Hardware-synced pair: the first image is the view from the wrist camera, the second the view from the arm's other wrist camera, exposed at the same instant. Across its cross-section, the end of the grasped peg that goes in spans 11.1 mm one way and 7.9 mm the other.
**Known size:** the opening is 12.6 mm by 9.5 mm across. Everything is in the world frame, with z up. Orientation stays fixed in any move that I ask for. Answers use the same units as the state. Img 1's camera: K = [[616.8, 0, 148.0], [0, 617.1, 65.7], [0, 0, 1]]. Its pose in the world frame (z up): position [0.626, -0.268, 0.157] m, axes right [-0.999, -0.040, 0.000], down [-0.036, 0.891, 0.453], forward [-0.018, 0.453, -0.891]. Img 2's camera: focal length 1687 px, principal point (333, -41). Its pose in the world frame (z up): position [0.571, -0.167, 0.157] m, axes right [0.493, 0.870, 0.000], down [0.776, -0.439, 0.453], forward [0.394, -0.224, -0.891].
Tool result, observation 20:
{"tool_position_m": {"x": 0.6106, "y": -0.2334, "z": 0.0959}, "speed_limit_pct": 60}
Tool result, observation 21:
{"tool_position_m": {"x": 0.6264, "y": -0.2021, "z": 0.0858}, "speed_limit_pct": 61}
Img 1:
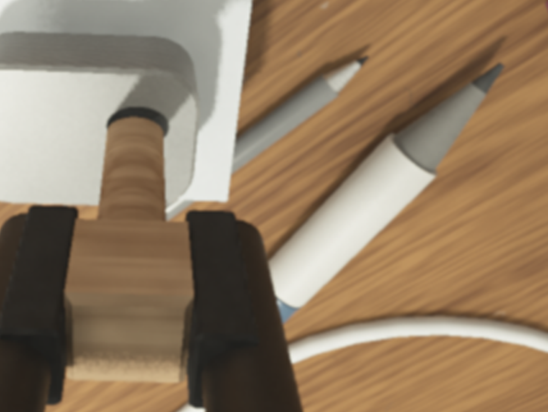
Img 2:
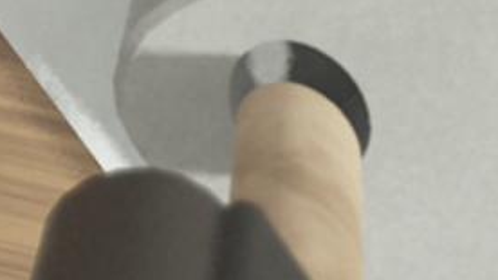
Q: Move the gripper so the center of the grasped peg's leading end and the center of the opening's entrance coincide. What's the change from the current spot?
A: {"x": -0.0005, "y": 0.0003, "z": -0.0027}
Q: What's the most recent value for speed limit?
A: 61%
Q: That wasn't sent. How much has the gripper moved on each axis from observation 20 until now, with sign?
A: {"x": 0.0158, "y": 0.0313, "z": -0.0101}
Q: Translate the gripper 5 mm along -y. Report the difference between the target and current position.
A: {"x": 0.0000, "y": -0.0050, "z": 0.0000}
